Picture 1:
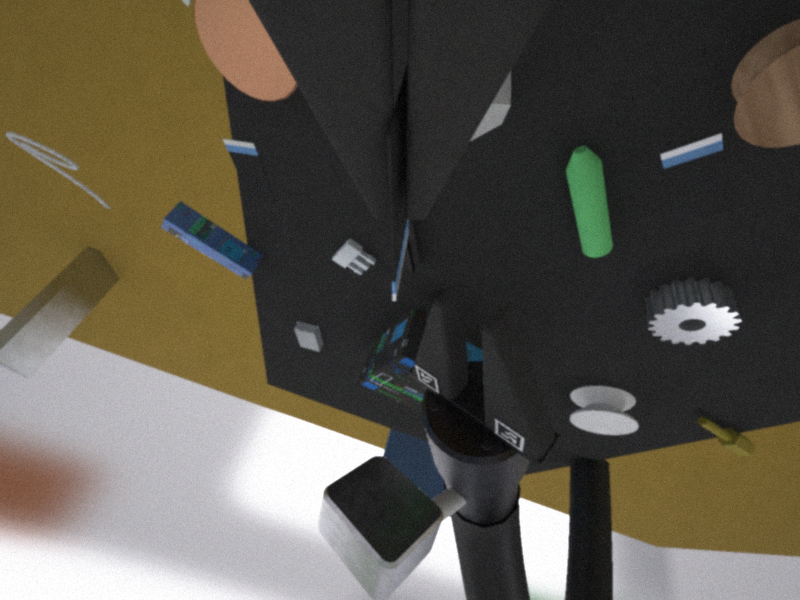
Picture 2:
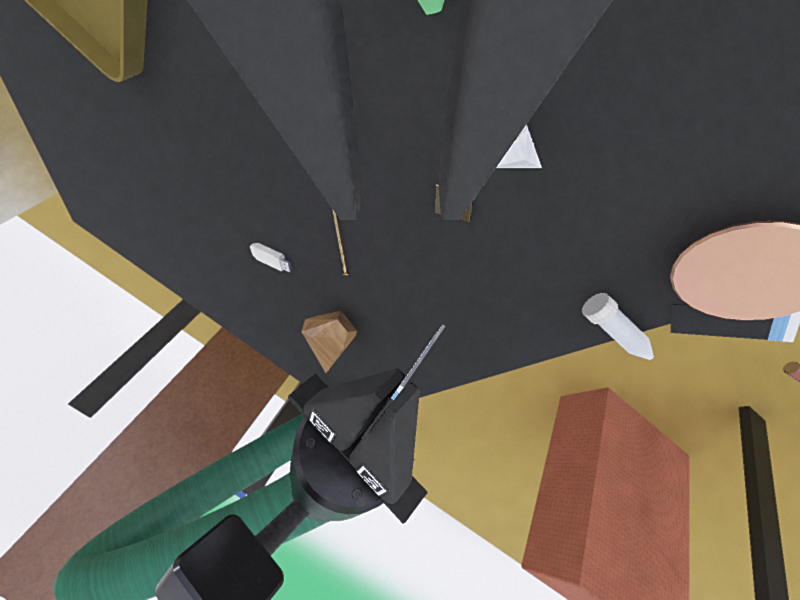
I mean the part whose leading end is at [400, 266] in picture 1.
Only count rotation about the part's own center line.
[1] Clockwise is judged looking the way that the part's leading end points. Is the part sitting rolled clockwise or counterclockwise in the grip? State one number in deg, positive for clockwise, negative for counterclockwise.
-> 9

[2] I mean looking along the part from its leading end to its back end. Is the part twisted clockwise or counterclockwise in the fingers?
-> counterclockwise

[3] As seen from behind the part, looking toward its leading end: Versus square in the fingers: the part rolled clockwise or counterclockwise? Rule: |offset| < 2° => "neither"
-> clockwise
